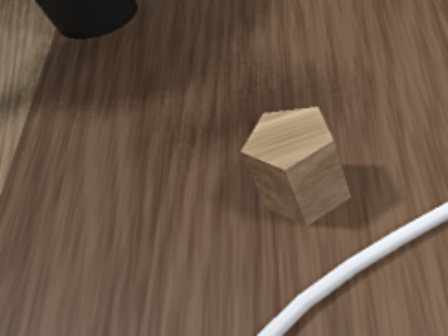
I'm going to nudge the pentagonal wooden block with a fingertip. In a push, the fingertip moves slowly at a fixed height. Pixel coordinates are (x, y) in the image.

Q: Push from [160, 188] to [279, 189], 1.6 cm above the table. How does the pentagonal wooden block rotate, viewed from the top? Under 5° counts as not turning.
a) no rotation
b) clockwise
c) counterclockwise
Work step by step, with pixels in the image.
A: In the image, it goes mostly right.
The center of mass is at [299, 165].
The push's line passes below the center of mass.
Pushing right, below the center of mass, turns it counterclockwise.
Answer: c
